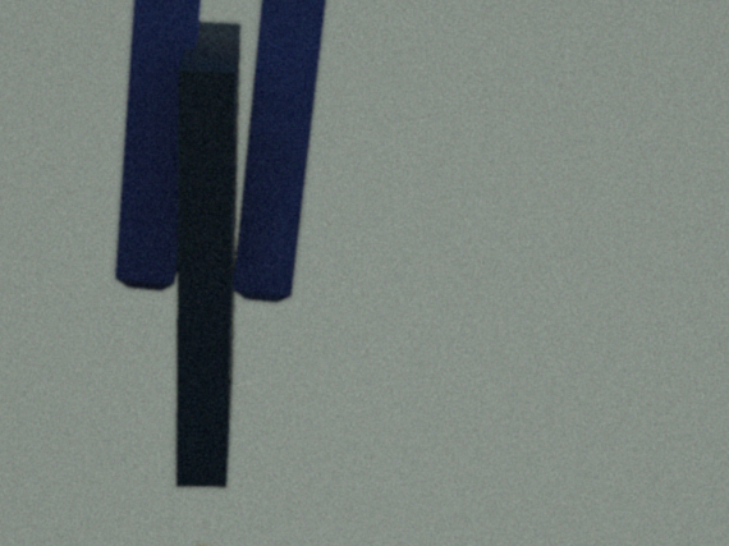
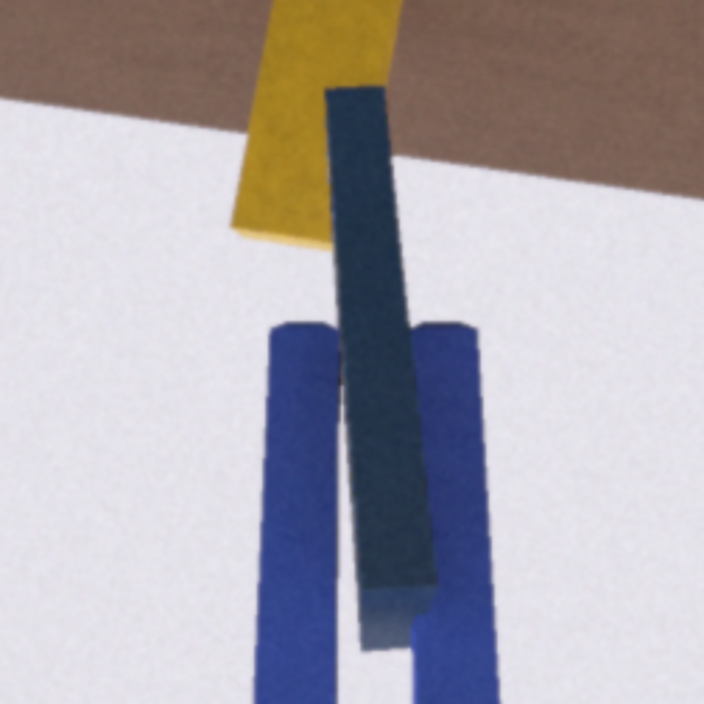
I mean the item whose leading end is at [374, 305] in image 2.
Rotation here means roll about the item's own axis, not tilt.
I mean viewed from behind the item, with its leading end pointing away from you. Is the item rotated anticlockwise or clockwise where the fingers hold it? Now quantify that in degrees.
Clockwise, 4 degrees
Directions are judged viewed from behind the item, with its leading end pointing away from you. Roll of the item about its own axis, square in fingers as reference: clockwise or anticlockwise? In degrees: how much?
Clockwise, 4 degrees
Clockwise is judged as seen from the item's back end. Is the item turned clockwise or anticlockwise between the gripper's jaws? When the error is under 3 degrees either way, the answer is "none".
Clockwise
